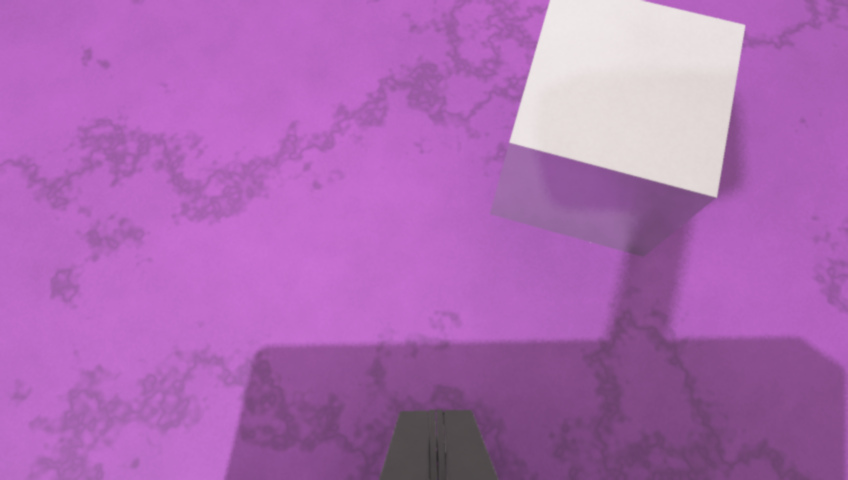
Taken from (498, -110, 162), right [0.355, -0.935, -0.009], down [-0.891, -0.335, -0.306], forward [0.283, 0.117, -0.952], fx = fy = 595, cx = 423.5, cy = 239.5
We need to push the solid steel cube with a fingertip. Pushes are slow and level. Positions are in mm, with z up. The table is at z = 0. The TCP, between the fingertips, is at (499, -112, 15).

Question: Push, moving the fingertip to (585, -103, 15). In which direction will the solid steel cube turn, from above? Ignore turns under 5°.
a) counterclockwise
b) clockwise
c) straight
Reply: b
